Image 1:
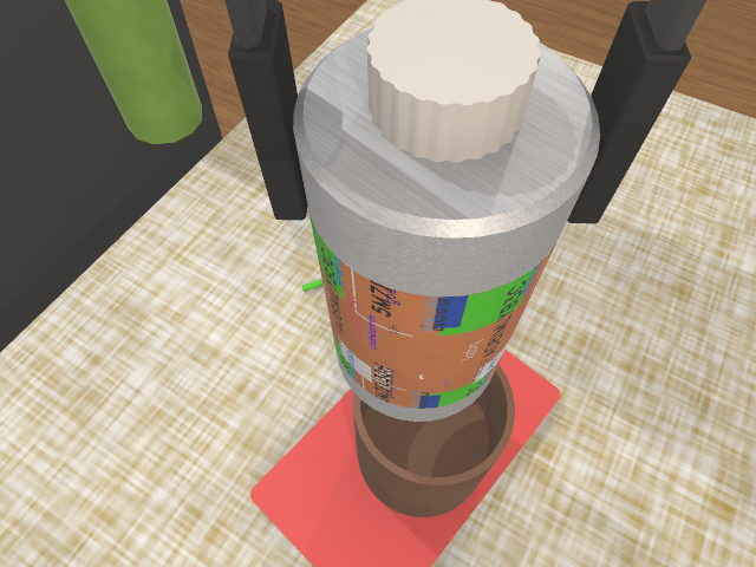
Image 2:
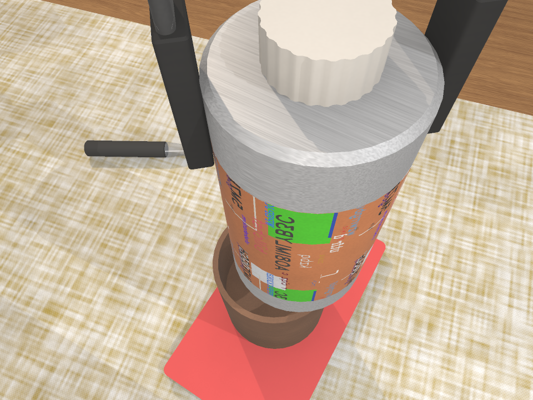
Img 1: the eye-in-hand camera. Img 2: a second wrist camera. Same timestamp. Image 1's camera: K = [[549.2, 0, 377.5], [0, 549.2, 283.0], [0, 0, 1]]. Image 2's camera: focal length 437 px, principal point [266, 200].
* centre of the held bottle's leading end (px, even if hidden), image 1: [416, 344]
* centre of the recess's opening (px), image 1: [433, 401]
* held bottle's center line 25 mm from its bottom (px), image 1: [420, 310]
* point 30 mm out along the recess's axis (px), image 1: [441, 370]
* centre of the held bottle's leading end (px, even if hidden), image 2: [297, 250]
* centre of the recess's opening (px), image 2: [274, 260]
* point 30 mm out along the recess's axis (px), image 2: [273, 236]
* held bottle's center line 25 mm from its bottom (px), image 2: [300, 223]
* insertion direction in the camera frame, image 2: [0.02, 0.47, 0.88]
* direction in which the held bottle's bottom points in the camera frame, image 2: [0.01, 0.50, 0.87]
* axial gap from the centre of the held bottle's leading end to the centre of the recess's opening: 31.5 mm
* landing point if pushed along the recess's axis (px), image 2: [294, 274]
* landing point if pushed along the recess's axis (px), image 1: [410, 379]
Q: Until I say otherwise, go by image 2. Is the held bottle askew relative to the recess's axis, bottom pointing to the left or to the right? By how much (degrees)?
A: left, 0.5°
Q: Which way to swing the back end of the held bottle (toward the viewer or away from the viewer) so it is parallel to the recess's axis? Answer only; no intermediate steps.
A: toward
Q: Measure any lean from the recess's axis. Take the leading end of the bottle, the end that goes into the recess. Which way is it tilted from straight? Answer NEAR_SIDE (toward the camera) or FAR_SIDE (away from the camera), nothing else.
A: NEAR_SIDE
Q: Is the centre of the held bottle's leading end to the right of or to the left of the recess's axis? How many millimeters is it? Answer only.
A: right, 10.3 mm
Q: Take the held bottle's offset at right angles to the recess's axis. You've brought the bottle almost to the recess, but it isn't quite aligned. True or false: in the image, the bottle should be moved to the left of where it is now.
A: True
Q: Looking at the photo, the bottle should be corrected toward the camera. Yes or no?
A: No
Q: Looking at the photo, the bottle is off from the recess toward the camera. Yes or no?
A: Yes
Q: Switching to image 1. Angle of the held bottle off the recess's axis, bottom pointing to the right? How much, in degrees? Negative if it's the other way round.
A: +0.6
